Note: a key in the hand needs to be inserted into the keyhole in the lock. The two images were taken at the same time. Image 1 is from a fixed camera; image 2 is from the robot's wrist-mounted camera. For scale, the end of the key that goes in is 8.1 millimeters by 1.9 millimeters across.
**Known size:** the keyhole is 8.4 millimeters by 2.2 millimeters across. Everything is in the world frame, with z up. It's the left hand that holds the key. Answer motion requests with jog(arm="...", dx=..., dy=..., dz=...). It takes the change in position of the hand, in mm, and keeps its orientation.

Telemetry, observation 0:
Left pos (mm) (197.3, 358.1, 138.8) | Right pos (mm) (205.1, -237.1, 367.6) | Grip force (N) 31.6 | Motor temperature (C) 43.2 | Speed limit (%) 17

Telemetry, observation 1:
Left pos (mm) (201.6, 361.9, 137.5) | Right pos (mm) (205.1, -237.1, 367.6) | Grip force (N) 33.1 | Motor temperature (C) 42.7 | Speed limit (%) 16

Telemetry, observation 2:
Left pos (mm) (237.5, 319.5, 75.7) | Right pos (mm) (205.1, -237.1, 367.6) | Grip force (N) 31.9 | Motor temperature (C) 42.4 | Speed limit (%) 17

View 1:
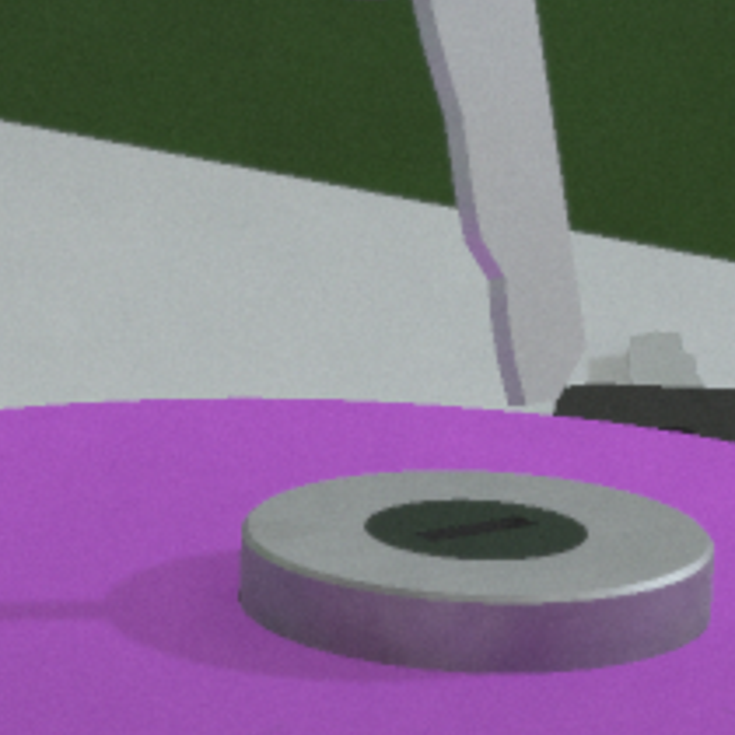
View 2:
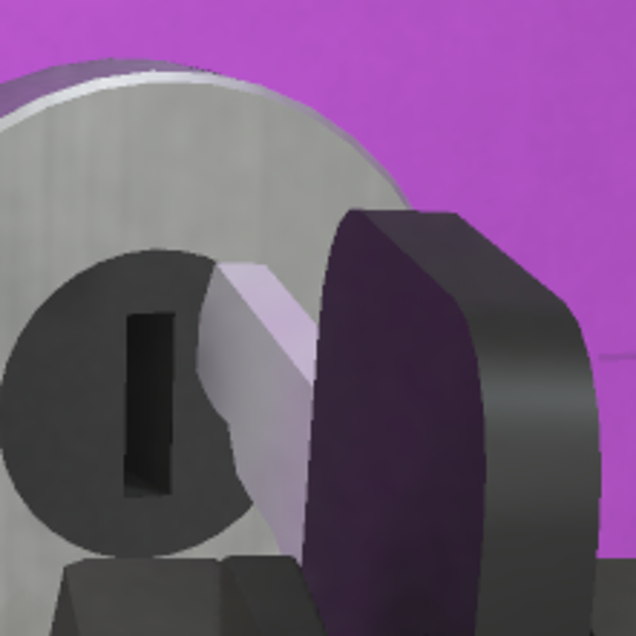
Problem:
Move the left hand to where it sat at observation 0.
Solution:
jog(arm="left", dx=-40.2, dy=38.6, dz=63.1)

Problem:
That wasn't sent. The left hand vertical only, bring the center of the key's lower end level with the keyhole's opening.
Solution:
jog(arm="left", dx=0.0, dy=0.0, dz=-7.7)

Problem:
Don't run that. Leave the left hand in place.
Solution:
jog(arm="left", dx=0.0, dy=0.0, dz=0.0)

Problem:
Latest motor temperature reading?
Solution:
42.4 C
